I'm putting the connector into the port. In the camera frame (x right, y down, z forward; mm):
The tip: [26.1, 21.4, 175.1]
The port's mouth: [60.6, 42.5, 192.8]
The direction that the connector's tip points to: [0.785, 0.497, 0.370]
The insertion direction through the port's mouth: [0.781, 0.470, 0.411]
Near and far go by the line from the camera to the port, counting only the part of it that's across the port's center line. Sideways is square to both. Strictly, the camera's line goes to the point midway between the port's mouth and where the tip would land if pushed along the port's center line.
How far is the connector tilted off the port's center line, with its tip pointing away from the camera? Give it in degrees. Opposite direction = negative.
-3

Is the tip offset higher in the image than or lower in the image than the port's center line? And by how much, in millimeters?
0 mm

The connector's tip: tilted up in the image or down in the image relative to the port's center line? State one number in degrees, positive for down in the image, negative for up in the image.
1
